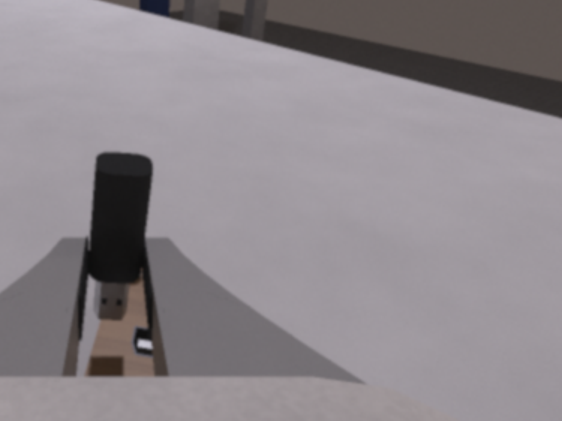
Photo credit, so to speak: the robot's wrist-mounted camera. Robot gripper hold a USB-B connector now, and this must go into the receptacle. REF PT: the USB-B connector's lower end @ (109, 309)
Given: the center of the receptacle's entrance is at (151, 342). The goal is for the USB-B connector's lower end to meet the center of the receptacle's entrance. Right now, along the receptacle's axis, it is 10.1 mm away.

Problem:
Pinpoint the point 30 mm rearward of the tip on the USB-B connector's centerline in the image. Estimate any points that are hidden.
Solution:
(120, 202)
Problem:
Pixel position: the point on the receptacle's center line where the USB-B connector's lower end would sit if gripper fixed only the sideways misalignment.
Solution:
(153, 310)
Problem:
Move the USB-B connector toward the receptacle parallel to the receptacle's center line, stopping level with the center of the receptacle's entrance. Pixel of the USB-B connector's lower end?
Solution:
(109, 341)
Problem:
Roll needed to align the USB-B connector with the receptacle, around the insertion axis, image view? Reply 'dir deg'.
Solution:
cw 11
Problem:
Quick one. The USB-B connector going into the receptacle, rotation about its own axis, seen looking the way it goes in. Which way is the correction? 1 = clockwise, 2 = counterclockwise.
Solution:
1
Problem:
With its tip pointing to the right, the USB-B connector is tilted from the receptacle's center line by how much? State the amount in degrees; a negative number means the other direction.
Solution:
-3
